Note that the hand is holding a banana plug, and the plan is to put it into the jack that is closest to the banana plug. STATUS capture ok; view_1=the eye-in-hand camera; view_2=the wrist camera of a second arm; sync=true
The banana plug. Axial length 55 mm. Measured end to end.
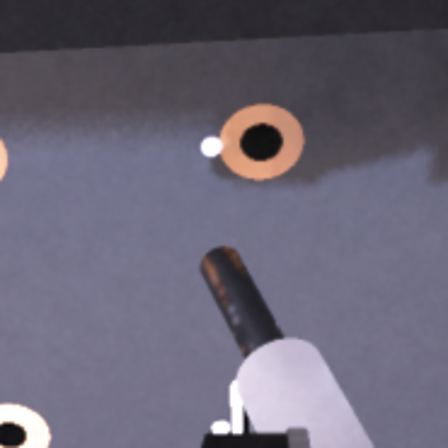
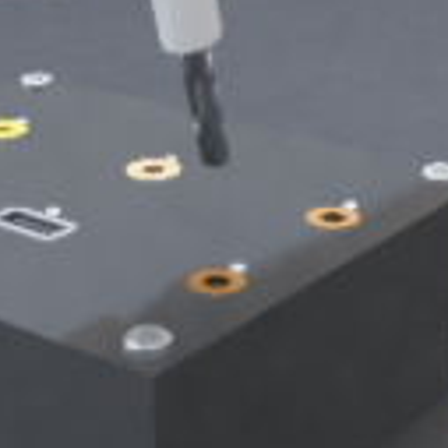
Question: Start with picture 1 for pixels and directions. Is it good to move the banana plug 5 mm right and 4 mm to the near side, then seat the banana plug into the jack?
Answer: Not yet. Tilt the banana plug's rear end 15 degrees left, pivoting on its tip. Then make that move, and slide it straight in.
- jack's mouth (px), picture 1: (261, 142)
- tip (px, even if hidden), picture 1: (218, 260)
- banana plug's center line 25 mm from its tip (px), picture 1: (306, 426)
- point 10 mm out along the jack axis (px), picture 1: (266, 195)
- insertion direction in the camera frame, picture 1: [0.01, -0.68, 0.74]
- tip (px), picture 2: (216, 162)
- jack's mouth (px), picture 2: (216, 281)
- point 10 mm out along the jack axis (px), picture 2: (216, 213)
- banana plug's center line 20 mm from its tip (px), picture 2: (188, 22)
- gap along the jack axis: 15 mm
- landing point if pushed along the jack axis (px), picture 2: (216, 263)
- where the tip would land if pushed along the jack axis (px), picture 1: (213, 177)
